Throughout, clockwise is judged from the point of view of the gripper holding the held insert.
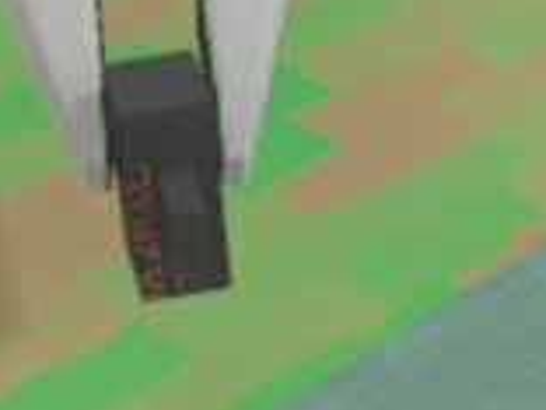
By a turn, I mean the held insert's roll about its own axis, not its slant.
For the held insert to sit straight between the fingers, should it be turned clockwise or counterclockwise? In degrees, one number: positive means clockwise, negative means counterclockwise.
-7
